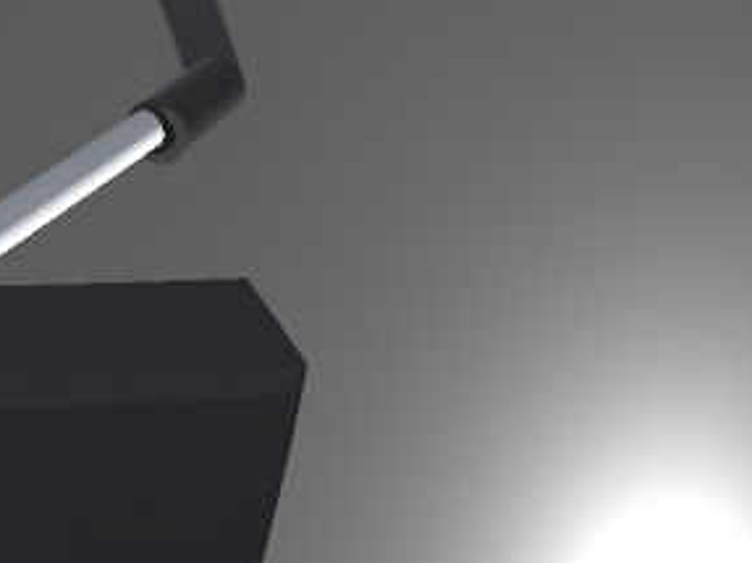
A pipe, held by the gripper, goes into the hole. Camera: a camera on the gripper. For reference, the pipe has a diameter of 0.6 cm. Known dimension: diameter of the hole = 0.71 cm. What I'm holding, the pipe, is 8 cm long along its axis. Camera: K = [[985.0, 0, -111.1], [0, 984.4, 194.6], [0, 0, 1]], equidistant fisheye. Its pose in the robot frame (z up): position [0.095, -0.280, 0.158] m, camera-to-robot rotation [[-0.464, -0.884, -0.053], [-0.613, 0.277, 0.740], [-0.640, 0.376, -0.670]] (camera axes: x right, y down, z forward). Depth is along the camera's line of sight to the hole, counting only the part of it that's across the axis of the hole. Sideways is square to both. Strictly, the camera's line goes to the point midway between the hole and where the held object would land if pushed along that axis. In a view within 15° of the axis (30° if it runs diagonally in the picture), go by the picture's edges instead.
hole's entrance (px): x=155, y=133
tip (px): x=147, y=128
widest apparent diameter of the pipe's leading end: 39 px
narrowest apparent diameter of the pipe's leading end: 27 px
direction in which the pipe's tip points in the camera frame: [0.75, -0.44, 0.49]
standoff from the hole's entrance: 2.0 mm
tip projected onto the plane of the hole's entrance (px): x=153, y=124
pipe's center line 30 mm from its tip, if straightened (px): x=47, y=201

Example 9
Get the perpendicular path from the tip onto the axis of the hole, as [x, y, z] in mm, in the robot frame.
[-1.5, 0.5, 0.0]

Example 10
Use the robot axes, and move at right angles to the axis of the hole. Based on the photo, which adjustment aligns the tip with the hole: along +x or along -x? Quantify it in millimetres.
-x, 1.5 mm

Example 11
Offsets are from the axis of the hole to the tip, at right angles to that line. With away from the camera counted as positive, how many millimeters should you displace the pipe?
0.8 mm

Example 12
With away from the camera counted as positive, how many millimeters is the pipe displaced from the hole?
-0.8 mm

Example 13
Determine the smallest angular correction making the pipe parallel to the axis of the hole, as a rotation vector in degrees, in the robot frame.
[13, 1, 0]

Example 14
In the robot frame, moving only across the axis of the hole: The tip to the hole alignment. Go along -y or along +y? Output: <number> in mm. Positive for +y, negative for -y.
0.5

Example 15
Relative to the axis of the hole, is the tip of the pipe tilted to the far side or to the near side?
near side

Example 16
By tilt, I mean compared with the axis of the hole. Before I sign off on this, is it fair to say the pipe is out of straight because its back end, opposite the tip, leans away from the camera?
Yes
